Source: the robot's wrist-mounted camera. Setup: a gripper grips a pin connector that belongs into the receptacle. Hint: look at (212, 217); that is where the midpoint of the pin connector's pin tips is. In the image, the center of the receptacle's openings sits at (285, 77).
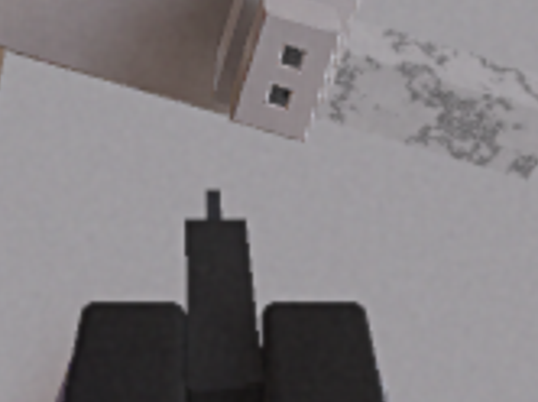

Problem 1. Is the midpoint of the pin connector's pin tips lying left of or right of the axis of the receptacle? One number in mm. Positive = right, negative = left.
-8
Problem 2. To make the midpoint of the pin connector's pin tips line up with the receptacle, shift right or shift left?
right
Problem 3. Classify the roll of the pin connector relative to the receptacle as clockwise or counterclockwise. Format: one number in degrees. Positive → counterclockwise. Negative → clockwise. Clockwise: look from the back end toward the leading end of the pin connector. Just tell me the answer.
17
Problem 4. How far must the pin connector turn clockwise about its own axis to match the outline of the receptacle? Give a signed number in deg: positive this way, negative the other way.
17
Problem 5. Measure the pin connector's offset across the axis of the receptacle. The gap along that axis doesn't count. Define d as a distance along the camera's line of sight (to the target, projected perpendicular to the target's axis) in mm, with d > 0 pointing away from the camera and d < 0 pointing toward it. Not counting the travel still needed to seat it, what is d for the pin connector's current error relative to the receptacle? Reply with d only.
12
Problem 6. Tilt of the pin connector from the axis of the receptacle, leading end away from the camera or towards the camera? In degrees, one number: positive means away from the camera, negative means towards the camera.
-4
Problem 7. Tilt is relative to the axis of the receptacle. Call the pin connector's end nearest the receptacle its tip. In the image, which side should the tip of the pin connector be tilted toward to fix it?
Right
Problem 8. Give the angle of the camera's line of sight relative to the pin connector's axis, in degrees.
30 deg
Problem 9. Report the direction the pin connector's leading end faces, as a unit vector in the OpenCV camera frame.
[-0.04, -0.28, 0.96]
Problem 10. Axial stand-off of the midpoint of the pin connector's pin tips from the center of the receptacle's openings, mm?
12 mm
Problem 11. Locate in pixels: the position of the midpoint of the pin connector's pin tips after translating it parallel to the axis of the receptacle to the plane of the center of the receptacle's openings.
(217, 170)
